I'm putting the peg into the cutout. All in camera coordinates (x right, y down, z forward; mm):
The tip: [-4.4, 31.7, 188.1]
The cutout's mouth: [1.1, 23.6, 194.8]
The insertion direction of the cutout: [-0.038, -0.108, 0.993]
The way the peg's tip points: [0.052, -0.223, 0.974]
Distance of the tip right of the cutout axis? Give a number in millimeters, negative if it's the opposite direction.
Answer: -5.8
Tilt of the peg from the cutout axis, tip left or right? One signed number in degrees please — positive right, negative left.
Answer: +5
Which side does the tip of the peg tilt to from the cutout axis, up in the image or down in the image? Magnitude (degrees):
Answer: Up, 7 degrees
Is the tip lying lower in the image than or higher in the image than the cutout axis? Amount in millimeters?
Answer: Lower, 7.3 mm
